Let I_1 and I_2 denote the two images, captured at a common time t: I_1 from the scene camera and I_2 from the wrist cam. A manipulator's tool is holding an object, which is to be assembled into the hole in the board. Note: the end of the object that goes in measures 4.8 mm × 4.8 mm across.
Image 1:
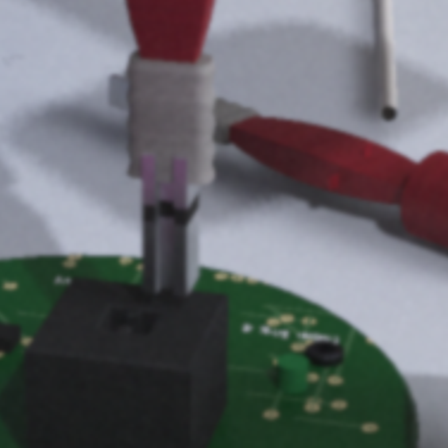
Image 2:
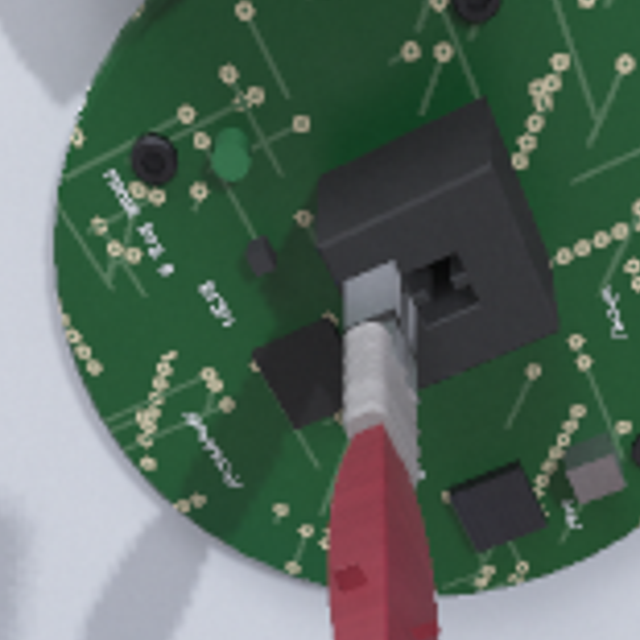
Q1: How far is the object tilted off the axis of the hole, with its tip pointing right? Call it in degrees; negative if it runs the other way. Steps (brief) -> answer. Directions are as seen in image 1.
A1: Tip at (170, 285)
30 mm back along its center line: (170, 16)
If it were straight, that would be at (171, 15)
The difference has a component of 0.8 px left
At about 10.14 px/mm, that's 0.8 / 10.14 = 0.1 mm
Its back end leans asin(0.1 / 30) = 0° that way
So: 0
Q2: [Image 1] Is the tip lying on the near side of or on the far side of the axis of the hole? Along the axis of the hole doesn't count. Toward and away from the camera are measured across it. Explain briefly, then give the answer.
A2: Image 1: tip at (170, 285), hole at (128, 319)
Image 2: tip at (379, 293), hole at (440, 291)
Let g be the gap along the axis, d the offset away from image 1's camera, and s the offset to the right in image 1
s ≈ 4.4 mm
In image 1 it looks 3.6 mm out along the axis: 0.89 g + 0.46 d - 0.01 s = 3.6
In image 2 it looks -5.6 mm across the axis (right is positive): -0.81 d - 0.59 s = -5.6
Solving: g = 2.2 mm, d = 3.7 mm
So: Far side
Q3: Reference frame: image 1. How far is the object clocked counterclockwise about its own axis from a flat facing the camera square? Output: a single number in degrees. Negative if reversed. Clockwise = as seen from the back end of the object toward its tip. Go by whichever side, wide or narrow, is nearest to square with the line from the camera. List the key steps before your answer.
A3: Across its tip, its midline runs from (148, 282) to (192, 288)
Square to the camera, that would run from (147, 285) to (193, 285)
So it's rolled about 15° clockwise
So: -15
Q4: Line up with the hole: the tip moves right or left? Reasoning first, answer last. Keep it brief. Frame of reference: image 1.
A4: Tip at (170, 285), hole at (128, 319)
Gap along the axis ≈ 2.1 mm
Pushed straight in, it lands at (170, 303)
Its miss has a component of 42.1 px right
Scale that way ≈ 9.51 px/mm
Offset = 42.1 / 9.51 = 4.4 mm
So: Left
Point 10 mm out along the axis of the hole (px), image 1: (127, 233)
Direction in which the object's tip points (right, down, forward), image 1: [0.05, 0.90, 0.44]
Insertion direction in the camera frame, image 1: [0.04, 0.90, 0.43]
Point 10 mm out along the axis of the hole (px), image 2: (443, 349)
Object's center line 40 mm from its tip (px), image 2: (383, 567)
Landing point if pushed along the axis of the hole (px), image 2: (379, 281)
